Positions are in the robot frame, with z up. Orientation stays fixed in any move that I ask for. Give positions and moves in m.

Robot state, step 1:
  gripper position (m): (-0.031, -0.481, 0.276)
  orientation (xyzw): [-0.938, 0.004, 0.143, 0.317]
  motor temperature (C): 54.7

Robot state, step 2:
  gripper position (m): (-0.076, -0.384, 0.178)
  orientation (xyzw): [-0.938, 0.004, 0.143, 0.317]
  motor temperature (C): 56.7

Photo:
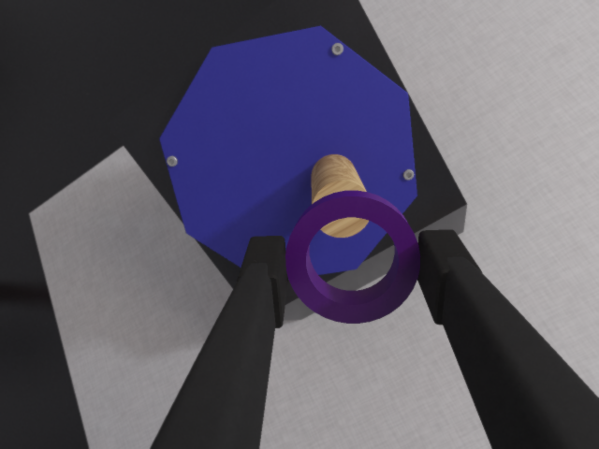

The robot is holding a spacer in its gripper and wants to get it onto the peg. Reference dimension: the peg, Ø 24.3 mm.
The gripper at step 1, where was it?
(-0.031, -0.481, 0.276)
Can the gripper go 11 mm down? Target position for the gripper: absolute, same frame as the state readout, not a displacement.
(-0.076, -0.384, 0.167)
